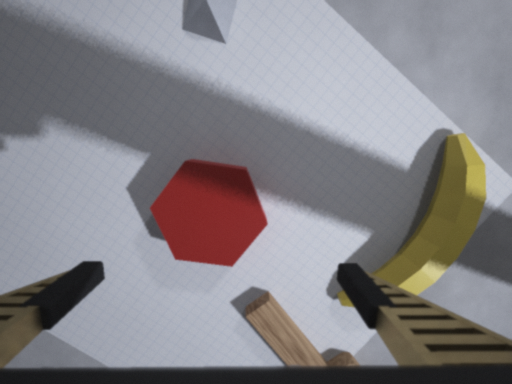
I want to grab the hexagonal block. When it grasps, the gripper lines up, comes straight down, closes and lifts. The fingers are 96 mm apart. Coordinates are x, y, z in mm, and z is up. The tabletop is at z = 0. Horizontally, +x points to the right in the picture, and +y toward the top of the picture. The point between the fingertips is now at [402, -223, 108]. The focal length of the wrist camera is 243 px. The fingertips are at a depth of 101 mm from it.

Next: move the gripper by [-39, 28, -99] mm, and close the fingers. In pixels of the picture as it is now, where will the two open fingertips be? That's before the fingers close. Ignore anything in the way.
[123, 174] and [246, 177]

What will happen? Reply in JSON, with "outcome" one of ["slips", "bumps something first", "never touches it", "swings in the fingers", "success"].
{"outcome": "bumps something first"}
